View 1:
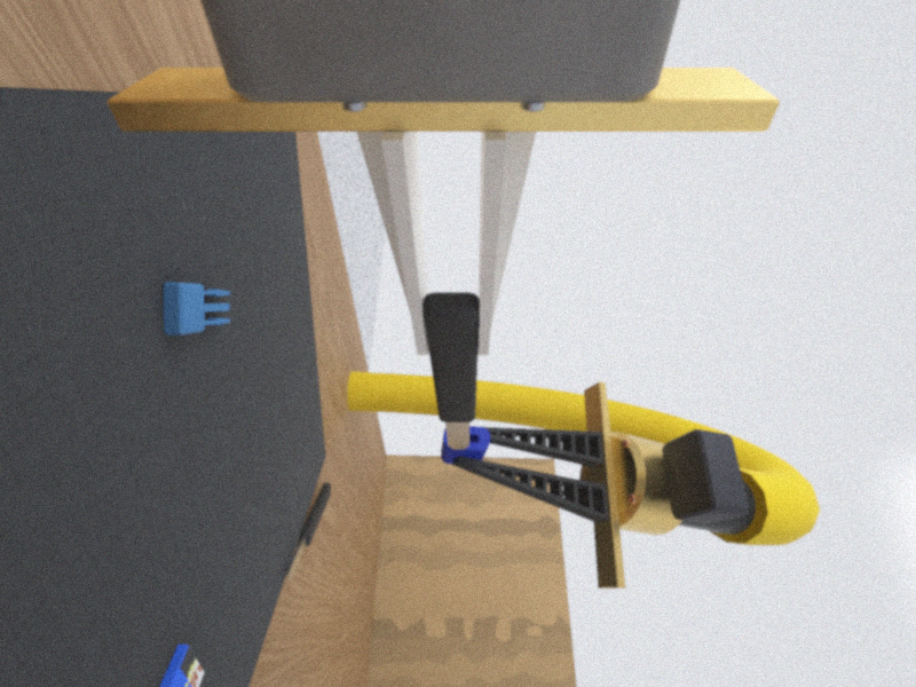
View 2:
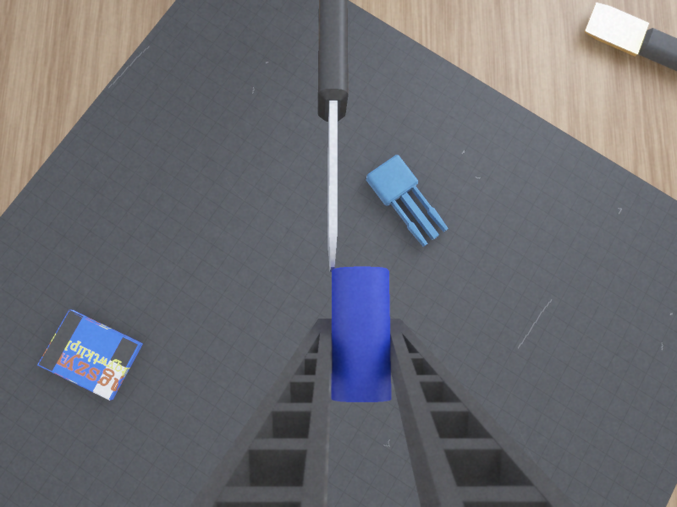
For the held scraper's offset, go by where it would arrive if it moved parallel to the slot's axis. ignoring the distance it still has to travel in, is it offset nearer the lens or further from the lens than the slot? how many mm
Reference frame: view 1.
nearer the lens, 7.2 mm
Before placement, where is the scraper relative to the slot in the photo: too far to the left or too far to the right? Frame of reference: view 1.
It's too far to the left.
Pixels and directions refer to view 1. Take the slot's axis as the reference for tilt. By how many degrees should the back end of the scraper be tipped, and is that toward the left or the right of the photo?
5°, toward the right.
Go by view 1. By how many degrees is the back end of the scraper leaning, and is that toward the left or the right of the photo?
5°, toward the left.
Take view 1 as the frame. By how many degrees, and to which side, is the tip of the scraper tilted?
5° to the right
